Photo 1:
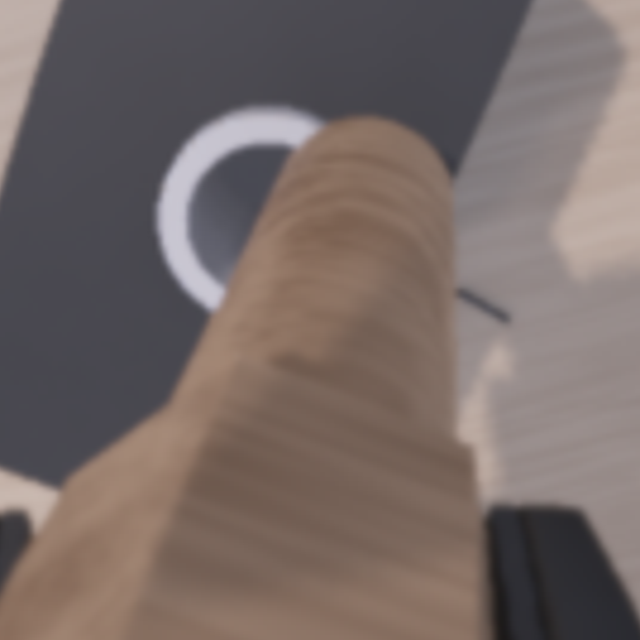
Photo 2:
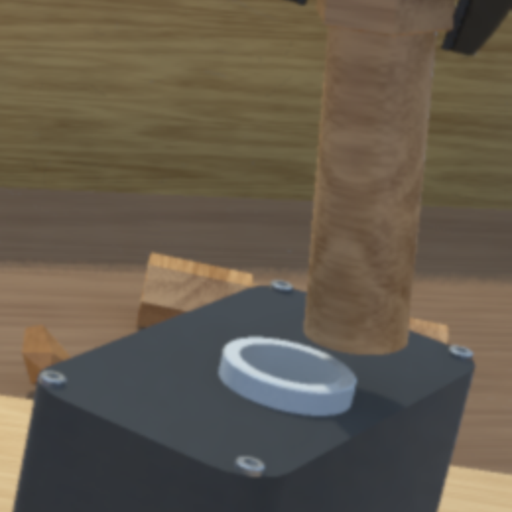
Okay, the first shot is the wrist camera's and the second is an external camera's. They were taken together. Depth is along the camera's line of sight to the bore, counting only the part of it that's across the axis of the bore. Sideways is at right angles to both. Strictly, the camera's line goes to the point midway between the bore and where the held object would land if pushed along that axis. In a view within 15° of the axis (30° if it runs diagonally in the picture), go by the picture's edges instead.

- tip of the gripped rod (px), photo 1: (365, 204)
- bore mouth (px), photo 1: (268, 223)
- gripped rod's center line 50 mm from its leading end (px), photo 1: (322, 399)
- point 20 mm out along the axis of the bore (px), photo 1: (265, 273)
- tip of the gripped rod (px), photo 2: (355, 335)
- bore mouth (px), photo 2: (289, 363)
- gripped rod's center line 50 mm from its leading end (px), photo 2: (374, 118)
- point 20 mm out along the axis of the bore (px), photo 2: (308, 280)
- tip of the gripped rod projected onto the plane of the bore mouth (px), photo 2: (347, 370)
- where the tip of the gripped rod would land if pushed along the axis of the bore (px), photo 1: (361, 187)
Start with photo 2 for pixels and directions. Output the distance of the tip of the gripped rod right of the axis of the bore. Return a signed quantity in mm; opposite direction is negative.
12
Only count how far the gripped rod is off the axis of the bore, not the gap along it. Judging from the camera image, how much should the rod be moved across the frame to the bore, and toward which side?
12 mm toward the left
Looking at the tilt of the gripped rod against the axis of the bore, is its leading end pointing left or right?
right
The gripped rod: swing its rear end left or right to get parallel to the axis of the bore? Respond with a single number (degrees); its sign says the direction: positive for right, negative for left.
7
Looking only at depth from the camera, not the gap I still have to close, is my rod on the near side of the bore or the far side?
It's on the far side.
